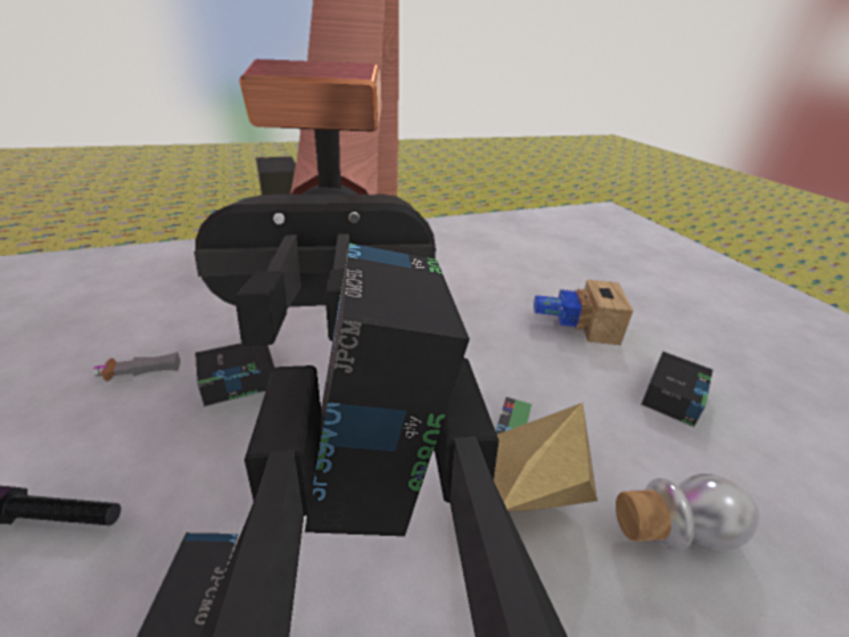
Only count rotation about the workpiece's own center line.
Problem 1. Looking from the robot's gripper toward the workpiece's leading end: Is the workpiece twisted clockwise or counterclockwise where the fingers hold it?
clockwise

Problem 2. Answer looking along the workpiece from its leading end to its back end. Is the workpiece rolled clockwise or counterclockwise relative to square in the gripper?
counterclockwise

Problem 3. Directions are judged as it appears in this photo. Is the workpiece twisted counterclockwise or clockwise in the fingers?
clockwise

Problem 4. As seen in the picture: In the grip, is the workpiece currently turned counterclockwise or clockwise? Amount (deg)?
12° clockwise
